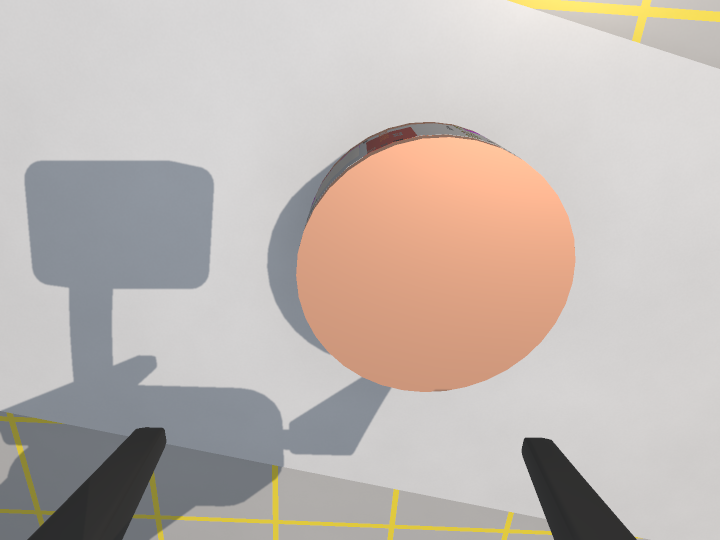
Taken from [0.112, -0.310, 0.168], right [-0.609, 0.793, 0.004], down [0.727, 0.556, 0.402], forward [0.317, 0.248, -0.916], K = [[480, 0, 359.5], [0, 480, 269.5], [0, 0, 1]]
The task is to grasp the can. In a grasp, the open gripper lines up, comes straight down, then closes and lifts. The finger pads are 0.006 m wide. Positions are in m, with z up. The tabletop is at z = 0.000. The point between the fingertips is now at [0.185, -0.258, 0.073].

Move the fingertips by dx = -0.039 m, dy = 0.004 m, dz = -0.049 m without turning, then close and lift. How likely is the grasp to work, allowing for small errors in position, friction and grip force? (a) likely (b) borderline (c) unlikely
a

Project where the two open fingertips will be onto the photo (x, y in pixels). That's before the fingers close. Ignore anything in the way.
[288, 259] and [569, 269]

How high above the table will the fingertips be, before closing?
0.024 m

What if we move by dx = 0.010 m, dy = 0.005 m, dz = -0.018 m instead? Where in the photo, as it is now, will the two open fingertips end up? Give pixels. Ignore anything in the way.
[186, 422] and [492, 430]
